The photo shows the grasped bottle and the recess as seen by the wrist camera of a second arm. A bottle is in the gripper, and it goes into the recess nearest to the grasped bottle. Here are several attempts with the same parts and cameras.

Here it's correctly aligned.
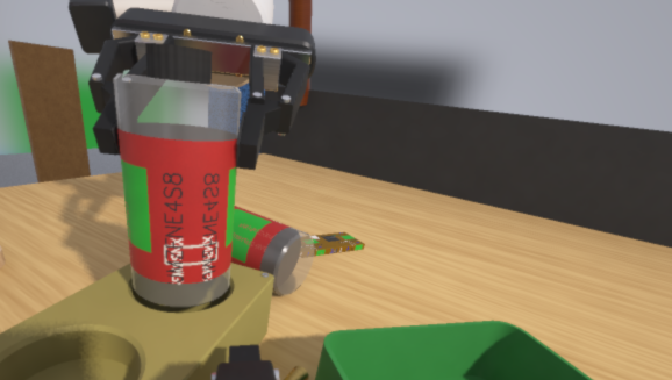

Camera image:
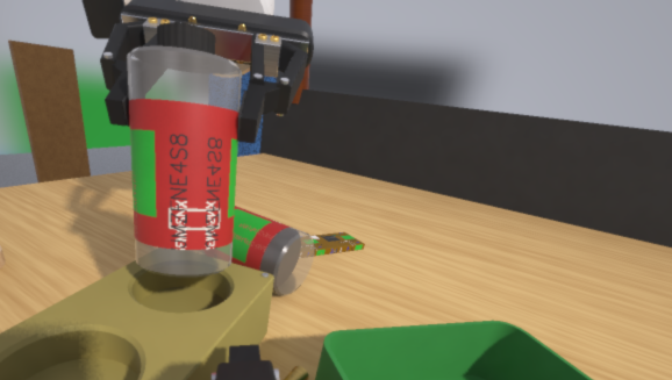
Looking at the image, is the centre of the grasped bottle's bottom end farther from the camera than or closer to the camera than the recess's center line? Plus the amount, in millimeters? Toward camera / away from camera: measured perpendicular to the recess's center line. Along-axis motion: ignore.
7.6 mm farther
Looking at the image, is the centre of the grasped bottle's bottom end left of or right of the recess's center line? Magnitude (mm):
1.4 mm right
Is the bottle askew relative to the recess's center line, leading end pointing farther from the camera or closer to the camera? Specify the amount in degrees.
9.3° closer
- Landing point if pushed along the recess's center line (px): (185, 276)

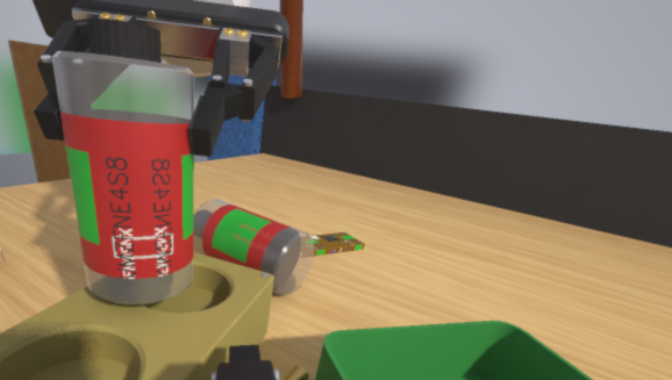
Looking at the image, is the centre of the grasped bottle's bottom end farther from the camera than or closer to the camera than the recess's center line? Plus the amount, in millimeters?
3.2 mm closer
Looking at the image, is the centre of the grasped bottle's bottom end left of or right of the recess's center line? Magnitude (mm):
21.6 mm left
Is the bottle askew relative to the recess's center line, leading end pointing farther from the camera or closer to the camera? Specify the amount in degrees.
1.4° closer
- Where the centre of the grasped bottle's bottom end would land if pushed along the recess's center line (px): (143, 288)

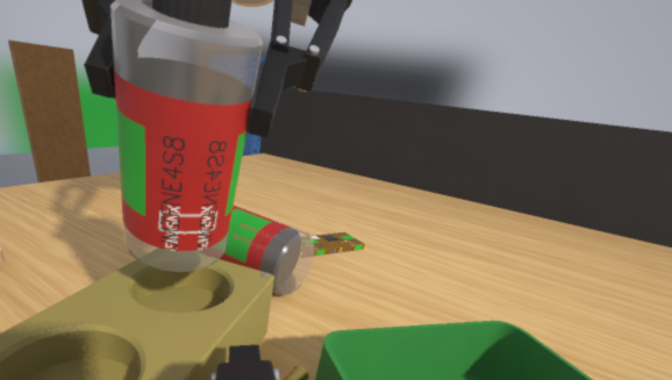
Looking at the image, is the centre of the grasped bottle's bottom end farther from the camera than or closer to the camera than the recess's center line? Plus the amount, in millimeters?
4.5 mm farther
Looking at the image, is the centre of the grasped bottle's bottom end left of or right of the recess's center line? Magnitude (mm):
3.0 mm left
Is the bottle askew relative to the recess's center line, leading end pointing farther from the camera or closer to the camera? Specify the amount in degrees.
13.9° farther
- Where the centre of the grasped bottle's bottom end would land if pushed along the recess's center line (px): (177, 279)

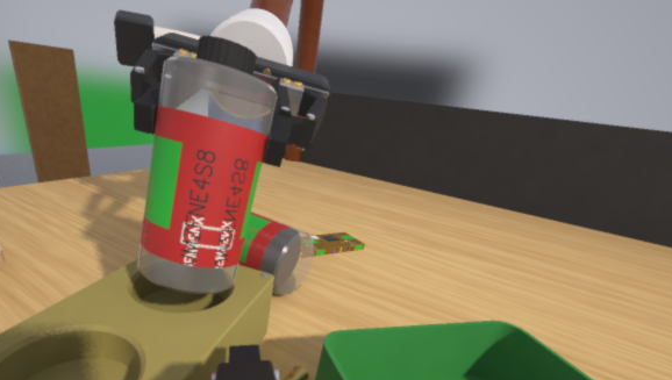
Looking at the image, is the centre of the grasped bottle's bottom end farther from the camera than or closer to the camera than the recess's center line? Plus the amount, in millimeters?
1.4 mm closer
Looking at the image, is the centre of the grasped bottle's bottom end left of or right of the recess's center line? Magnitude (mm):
2.6 mm right
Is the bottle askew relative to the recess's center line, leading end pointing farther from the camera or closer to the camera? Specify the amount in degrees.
7.8° closer
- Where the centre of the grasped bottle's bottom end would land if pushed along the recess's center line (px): (187, 284)

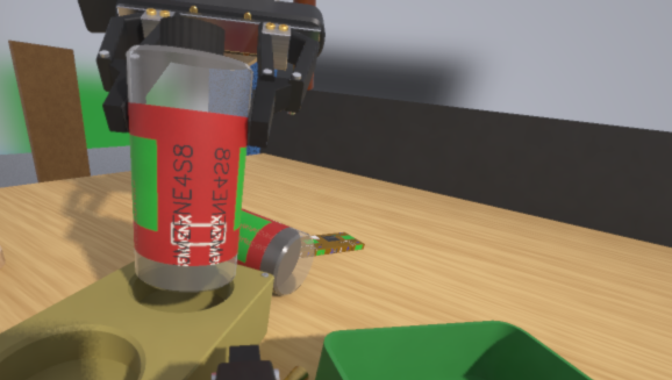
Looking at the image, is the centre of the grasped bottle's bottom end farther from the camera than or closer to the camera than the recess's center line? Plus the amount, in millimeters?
4.3 mm closer
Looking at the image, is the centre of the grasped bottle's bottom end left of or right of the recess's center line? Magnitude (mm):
2.5 mm right
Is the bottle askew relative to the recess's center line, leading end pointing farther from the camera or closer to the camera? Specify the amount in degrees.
4.8° closer
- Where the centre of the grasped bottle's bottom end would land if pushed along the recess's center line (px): (187, 287)

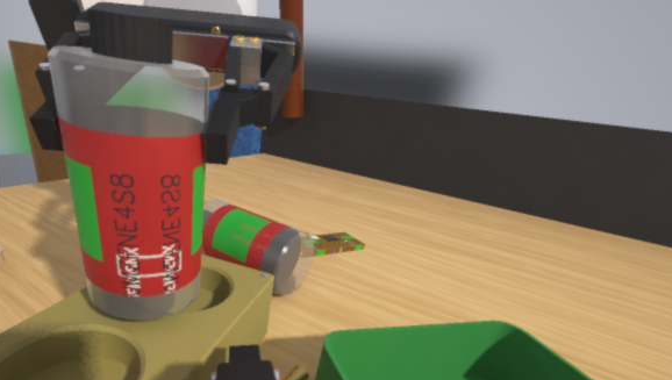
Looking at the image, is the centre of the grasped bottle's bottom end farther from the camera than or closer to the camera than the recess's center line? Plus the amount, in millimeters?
14.6 mm closer
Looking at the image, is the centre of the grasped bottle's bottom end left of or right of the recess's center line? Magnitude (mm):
19.1 mm left
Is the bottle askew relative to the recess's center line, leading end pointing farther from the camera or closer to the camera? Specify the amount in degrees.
5.0° farther
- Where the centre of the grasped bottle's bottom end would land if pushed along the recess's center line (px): (147, 298)

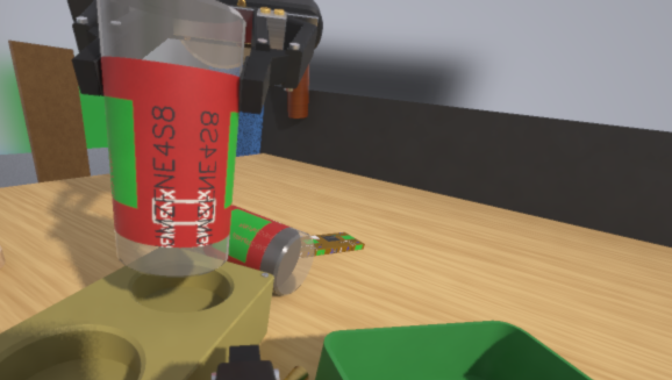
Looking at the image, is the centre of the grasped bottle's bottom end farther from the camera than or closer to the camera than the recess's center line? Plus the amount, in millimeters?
14.3 mm closer
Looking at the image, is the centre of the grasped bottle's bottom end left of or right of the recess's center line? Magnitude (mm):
4.1 mm left
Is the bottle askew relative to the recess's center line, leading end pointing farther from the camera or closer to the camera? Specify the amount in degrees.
2.3° closer
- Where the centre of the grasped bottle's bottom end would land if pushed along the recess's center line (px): (175, 296)
